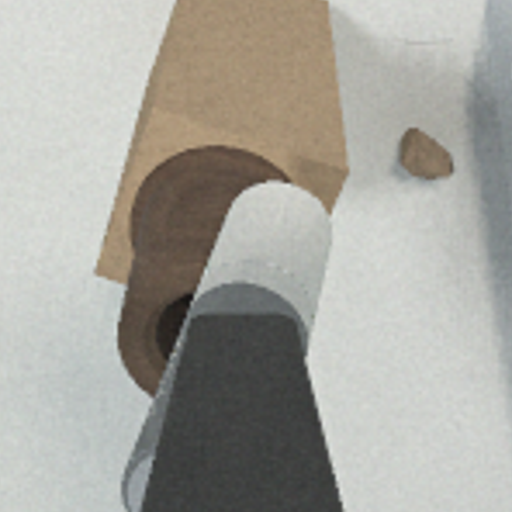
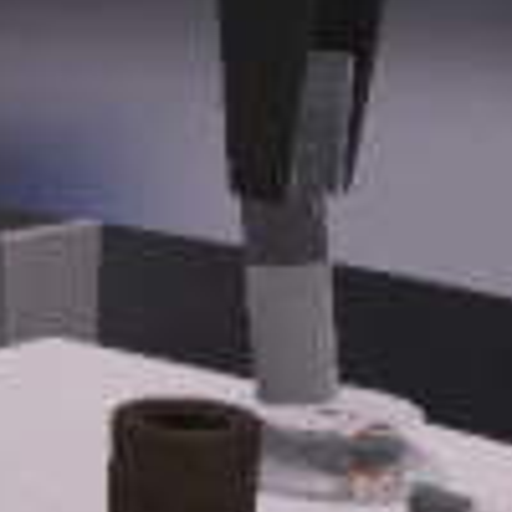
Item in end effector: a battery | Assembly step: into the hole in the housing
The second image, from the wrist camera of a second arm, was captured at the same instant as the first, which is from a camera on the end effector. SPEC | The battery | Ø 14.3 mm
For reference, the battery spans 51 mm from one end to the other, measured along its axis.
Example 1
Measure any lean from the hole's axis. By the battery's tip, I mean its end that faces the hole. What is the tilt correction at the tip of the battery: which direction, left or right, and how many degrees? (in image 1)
Left, 9.1°
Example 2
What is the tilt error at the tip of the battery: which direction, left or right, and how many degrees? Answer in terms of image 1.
Right, 9.1°
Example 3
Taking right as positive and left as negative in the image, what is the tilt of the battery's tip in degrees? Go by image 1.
9.1°
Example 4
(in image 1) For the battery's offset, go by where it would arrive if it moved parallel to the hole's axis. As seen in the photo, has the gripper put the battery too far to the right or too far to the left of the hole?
It has put it too far to the right.
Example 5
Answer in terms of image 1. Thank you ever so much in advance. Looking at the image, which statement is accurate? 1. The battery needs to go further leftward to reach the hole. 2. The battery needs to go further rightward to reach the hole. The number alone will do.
1
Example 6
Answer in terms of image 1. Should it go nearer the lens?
No
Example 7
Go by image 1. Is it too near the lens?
Yes
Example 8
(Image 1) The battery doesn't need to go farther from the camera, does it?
Yes, it does.
